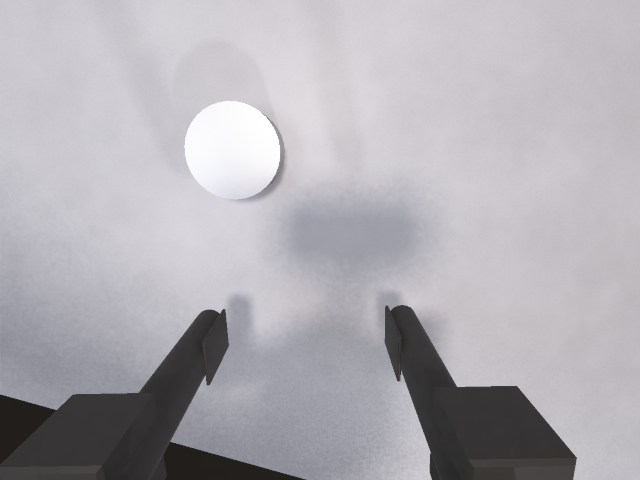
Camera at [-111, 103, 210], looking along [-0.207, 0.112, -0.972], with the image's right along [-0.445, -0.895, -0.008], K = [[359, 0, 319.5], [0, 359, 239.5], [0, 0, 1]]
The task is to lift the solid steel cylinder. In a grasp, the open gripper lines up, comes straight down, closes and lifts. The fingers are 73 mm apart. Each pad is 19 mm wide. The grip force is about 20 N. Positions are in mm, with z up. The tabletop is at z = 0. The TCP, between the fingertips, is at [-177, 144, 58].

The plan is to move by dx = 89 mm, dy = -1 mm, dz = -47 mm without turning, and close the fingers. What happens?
It's held firmly, and lifts cleanly.

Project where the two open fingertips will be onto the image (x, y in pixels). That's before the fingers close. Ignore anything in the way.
[169, 150] and [304, 146]

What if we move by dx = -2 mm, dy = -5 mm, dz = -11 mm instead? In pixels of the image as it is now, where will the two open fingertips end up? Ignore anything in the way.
[243, 316] and [391, 313]

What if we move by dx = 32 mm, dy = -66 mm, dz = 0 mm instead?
[324, 202] and [496, 198]

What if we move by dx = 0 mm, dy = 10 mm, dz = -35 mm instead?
[228, 305] and [358, 302]

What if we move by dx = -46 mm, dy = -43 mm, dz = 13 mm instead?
[355, 386] and [521, 383]

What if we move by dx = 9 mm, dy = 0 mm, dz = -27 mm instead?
[231, 289] and [369, 286]

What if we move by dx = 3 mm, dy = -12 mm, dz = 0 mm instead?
[246, 312] and [406, 308]
